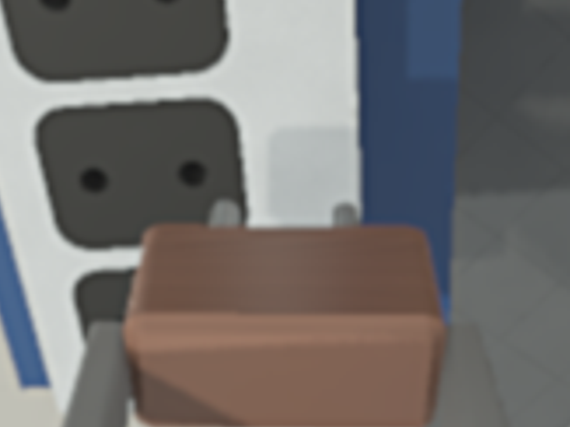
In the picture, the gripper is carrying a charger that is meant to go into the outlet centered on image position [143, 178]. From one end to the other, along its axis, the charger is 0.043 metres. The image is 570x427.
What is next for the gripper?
Twist the charger 4.7° counterclockwise, as seen from its rear end. Shift the charger 0.0250 m left and 0.0149 m to the far side. Then push it straight in.
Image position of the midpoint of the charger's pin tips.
[285, 212]
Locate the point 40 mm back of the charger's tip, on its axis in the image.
[284, 368]
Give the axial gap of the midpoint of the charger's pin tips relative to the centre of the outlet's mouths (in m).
0.0317 m
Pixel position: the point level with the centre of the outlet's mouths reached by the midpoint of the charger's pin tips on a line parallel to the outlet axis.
[285, 125]
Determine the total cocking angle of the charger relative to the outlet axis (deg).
0.1°
